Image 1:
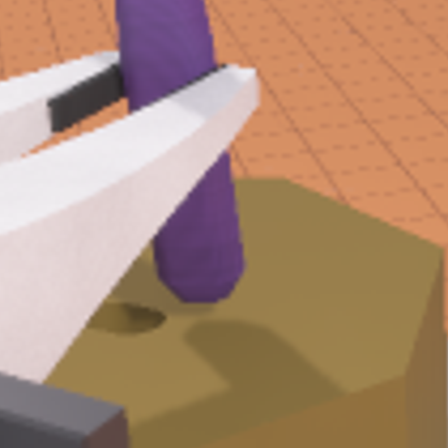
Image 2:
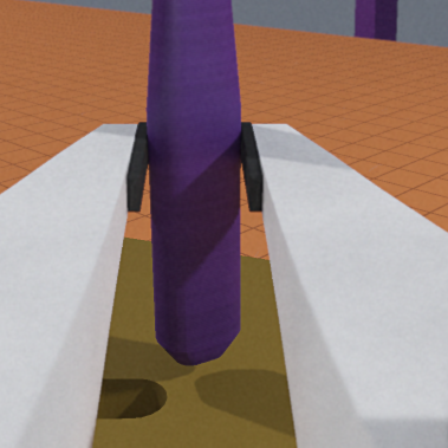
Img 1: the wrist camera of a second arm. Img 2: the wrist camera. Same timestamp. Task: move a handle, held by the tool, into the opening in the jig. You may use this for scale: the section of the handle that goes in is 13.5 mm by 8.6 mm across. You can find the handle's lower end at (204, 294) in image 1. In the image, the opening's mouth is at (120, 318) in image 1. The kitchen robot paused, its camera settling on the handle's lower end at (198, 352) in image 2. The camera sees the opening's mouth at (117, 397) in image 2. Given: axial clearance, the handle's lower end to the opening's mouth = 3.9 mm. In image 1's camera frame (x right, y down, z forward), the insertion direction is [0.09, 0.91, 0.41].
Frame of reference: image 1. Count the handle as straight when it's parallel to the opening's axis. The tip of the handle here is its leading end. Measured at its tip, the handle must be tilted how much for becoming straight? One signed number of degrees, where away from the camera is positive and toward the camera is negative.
-5°
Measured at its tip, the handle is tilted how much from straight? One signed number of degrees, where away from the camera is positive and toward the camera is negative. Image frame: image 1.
+5°
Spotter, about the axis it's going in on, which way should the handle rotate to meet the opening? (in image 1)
Clockwise
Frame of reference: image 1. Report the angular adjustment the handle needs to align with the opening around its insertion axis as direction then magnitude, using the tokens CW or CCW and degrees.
CW 26
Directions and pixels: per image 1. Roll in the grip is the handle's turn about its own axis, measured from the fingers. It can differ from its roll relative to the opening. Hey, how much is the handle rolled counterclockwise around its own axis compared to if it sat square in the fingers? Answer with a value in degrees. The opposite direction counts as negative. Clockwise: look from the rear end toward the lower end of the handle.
25
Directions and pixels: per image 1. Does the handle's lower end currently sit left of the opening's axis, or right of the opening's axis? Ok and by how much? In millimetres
13.1 mm right
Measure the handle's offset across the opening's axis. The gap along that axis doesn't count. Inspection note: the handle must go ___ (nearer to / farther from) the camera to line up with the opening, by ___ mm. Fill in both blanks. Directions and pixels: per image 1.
Farther from, 3.3 mm
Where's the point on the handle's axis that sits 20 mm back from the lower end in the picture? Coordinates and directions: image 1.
(186, 174)
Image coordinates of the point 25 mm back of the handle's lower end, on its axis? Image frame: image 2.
(196, 206)
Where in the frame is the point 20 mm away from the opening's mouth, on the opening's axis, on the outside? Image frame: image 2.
(110, 273)
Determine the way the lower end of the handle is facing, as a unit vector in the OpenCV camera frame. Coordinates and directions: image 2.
[0.02, 0.94, 0.33]
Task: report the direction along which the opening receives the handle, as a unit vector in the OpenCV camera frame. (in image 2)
[0.02, 0.97, 0.23]
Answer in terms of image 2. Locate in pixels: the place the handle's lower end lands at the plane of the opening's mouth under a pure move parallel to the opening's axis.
(199, 375)
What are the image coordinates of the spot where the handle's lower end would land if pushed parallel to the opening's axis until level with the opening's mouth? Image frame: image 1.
(207, 318)
